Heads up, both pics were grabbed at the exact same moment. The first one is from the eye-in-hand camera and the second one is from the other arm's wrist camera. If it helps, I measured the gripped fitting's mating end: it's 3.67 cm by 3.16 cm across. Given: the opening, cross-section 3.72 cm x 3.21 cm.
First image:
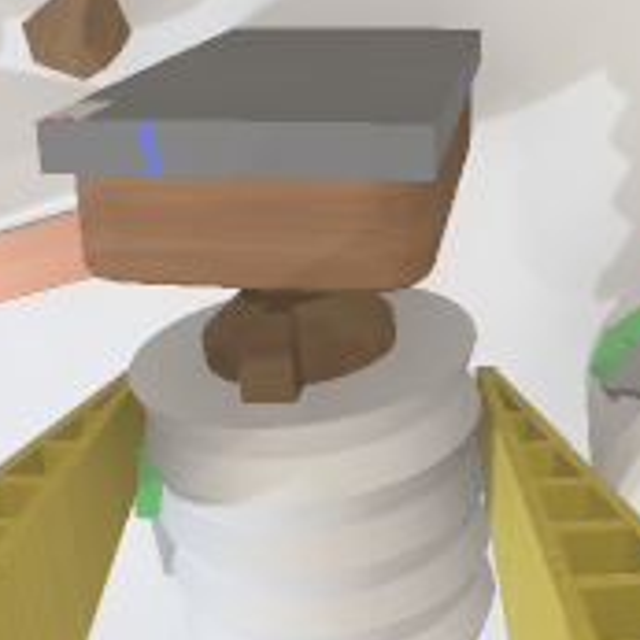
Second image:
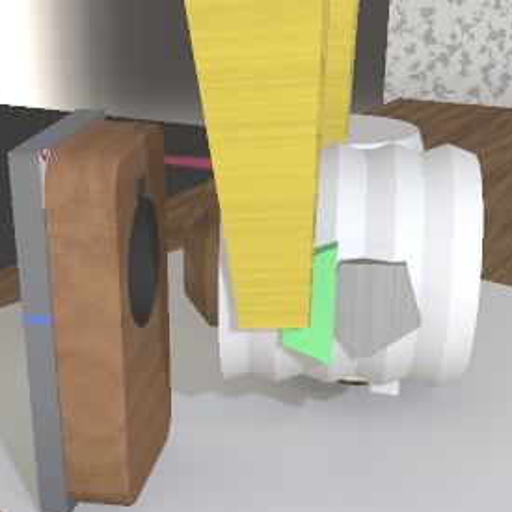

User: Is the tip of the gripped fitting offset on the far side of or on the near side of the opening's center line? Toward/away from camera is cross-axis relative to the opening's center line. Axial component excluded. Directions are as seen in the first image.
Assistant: Near side

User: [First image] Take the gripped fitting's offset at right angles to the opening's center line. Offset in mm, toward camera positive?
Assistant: 1 mm

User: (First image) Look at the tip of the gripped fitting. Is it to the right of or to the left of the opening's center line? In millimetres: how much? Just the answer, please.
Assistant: Right, 1 mm

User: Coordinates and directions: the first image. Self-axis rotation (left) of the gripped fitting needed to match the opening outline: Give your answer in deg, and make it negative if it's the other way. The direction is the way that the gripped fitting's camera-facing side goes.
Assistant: 0

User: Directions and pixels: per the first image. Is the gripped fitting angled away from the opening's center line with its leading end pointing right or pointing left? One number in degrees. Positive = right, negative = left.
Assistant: -5

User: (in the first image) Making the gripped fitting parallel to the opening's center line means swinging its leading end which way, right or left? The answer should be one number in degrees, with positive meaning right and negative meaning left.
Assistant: 5

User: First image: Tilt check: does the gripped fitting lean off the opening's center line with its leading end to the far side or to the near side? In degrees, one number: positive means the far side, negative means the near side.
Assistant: 1

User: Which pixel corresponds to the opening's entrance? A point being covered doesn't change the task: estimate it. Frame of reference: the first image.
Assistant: (283, 221)

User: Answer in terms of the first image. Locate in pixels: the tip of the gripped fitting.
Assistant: (292, 286)

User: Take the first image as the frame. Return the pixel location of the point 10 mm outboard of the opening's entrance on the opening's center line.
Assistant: (286, 280)

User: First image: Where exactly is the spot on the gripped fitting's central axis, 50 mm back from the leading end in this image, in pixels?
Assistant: (331, 543)

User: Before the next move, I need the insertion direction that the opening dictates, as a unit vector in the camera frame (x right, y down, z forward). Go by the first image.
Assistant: [0.00, -0.94, -0.34]

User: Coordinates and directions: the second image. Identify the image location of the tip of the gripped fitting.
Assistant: (187, 261)

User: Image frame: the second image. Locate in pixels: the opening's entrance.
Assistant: (144, 262)

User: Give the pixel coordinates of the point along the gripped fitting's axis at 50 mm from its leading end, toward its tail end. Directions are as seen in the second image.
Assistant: (392, 266)

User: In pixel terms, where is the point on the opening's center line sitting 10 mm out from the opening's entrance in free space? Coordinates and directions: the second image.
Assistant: (183, 264)

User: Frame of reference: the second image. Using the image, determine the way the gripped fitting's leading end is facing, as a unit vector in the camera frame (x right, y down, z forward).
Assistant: [-1.00, -0.04, 0.08]

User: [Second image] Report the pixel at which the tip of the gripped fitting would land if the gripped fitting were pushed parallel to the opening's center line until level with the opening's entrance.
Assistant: (145, 258)

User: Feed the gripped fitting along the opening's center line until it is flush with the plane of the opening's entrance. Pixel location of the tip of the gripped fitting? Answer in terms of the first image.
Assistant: (289, 222)

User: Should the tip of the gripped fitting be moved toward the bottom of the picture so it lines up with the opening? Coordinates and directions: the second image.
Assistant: Yes

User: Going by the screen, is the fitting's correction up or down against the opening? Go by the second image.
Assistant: The correction is down on the screen.
